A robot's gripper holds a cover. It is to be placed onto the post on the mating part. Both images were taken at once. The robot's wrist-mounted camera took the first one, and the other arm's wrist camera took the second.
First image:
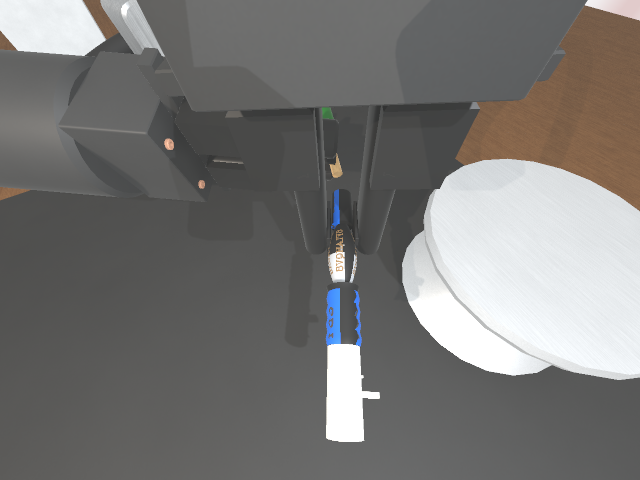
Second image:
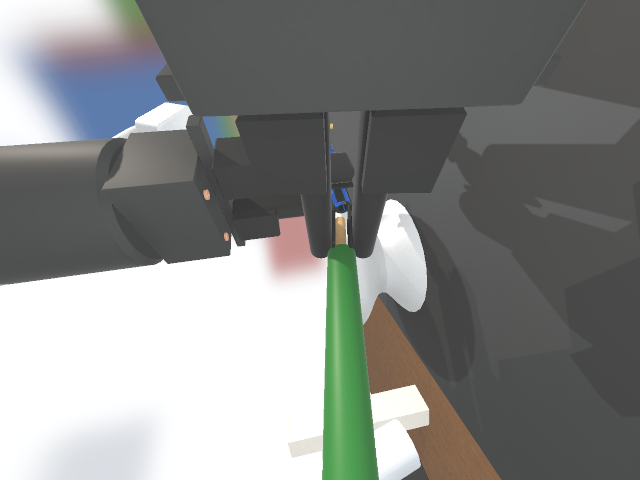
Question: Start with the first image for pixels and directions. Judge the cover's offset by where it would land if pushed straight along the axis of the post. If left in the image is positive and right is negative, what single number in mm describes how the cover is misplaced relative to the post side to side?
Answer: +1.0 mm
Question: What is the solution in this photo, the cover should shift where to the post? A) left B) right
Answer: B
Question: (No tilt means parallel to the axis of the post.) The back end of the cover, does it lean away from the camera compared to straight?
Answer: No
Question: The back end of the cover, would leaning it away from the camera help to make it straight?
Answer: Yes
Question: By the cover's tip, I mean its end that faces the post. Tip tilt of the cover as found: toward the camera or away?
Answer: As found, the tip is tilted 15° away from the camera.
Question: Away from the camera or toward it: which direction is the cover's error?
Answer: Away from the camera.
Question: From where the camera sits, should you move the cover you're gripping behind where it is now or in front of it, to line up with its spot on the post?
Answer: In front
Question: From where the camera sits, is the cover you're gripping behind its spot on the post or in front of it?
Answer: Behind
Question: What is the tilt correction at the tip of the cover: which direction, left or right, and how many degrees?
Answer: Left, 11°
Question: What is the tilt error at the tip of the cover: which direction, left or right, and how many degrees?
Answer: Right, 11°
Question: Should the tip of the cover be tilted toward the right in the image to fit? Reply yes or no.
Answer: no
